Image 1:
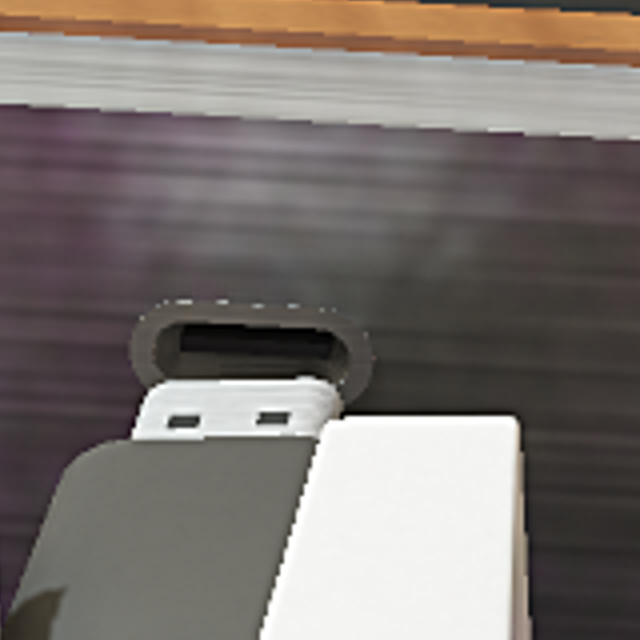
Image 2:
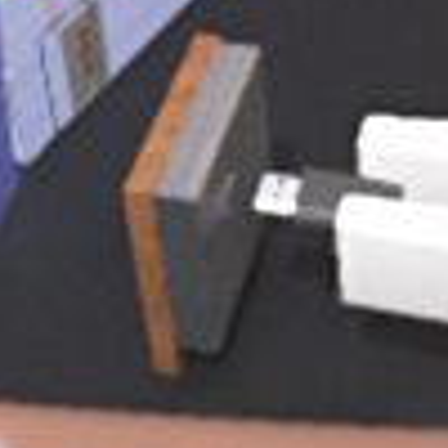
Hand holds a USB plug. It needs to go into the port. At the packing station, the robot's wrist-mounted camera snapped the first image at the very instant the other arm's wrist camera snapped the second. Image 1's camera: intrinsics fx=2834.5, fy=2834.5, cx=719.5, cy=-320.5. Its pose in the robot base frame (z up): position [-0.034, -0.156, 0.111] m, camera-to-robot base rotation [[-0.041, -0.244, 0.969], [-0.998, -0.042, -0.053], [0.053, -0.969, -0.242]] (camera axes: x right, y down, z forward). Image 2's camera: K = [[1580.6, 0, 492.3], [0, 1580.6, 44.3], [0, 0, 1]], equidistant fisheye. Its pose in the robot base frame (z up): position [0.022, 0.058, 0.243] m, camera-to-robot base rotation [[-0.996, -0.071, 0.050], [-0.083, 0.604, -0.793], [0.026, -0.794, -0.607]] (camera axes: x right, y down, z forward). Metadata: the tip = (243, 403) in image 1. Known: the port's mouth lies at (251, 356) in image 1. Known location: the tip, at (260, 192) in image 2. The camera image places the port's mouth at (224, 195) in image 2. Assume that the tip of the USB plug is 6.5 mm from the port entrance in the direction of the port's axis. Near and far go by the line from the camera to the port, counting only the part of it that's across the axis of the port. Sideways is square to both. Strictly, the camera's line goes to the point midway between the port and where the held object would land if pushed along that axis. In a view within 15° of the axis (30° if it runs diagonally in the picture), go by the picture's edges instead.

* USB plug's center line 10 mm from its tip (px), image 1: (203, 543)
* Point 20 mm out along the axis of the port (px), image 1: (156, 608)
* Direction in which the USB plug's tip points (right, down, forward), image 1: [-0.01, -0.30, 0.96]
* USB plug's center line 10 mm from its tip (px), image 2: (315, 200)
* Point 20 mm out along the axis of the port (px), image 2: (333, 209)
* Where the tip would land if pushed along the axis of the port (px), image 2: (225, 187)
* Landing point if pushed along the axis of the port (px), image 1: (270, 331)
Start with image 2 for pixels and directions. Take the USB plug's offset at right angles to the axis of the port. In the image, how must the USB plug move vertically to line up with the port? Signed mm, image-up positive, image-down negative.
-1.5 mm
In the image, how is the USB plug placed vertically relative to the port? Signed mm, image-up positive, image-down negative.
+1.5 mm
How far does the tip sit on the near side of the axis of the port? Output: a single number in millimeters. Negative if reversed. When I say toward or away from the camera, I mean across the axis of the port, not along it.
+0.3
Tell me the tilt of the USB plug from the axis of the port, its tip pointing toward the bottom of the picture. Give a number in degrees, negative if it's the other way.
-1
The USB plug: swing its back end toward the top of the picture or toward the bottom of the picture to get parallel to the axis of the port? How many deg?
Up, 1°
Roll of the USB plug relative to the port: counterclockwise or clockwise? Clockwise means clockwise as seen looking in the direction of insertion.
Counterclockwise
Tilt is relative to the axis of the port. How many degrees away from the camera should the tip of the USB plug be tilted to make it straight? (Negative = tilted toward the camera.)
3°
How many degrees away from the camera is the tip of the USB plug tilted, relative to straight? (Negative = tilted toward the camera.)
-3°
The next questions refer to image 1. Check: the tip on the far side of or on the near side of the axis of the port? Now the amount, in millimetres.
Near side, 1.4 mm
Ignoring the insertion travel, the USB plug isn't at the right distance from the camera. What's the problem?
It's too close to the camera.
